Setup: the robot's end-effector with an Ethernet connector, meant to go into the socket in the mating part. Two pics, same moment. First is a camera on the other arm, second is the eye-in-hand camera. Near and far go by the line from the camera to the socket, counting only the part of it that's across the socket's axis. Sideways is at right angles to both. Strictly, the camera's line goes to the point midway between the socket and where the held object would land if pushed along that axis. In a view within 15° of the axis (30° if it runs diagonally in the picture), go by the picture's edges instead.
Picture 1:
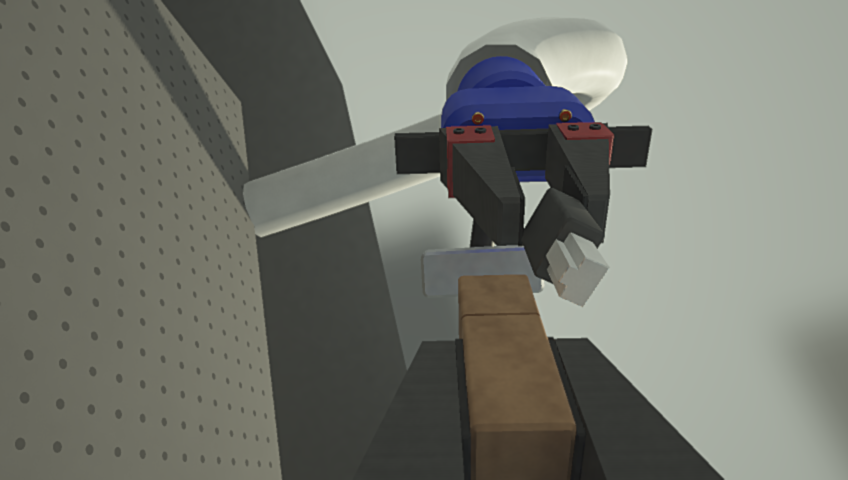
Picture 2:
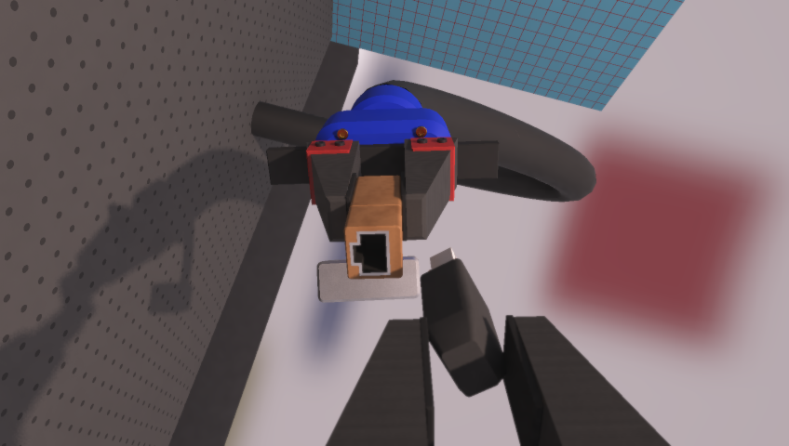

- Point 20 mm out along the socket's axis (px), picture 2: [369, 290]
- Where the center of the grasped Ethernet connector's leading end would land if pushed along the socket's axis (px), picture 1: [585, 285]
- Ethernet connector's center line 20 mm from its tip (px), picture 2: [456, 303]
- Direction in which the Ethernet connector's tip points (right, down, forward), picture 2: [0.01, -0.35, 0.94]

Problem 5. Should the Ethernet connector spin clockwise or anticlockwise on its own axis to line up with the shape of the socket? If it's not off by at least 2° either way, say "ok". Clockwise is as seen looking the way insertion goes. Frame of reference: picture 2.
Clockwise

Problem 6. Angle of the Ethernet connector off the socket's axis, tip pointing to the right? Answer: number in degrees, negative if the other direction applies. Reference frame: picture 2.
0
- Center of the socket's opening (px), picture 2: [373, 253]

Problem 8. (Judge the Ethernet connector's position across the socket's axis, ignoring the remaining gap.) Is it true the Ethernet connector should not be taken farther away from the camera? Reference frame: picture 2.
Yes

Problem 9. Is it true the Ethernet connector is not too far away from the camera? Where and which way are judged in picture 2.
No
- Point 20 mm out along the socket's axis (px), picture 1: [484, 264]
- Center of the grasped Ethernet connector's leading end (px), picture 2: [449, 268]
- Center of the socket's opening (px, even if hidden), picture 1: [492, 304]

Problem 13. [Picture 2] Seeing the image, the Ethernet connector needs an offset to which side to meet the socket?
The left

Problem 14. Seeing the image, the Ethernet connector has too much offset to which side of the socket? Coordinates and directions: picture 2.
The right

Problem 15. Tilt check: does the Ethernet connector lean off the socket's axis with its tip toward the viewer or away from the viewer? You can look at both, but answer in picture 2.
Away

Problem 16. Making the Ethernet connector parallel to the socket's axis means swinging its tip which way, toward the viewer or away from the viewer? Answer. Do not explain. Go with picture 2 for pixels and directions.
Toward
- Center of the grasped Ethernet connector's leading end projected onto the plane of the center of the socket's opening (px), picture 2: [449, 266]
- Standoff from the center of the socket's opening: 1.0 mm
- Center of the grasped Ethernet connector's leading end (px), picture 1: [584, 282]
